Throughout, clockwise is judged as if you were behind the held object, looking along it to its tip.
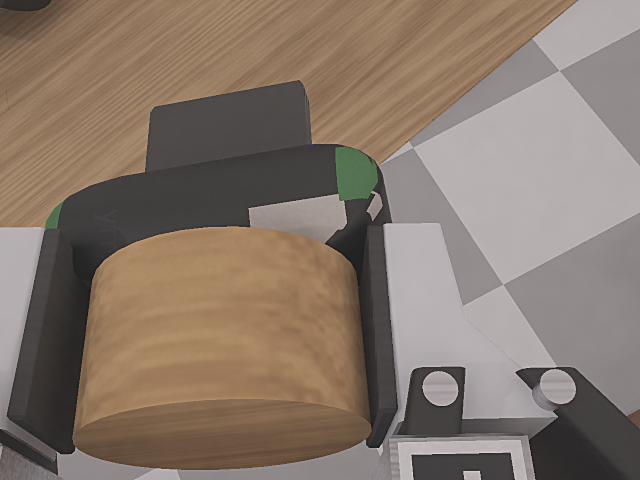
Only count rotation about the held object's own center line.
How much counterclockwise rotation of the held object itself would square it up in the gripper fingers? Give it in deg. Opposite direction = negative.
-12
